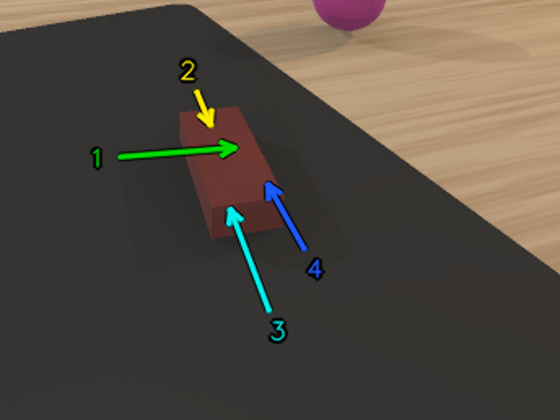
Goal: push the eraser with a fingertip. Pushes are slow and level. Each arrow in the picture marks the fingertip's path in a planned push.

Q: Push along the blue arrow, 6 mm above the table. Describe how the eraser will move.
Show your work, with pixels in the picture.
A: The push goes from (304, 249) to (267, 184).
In the picture, it goes mostly up.
The center of mass is at (226, 165).
The push's line passes right of the center of mass.
Pushing up, right of the center of mass, turns it counterclockwise.
Answer: It slides, and turns counterclockwise by about 20° (seen from above).
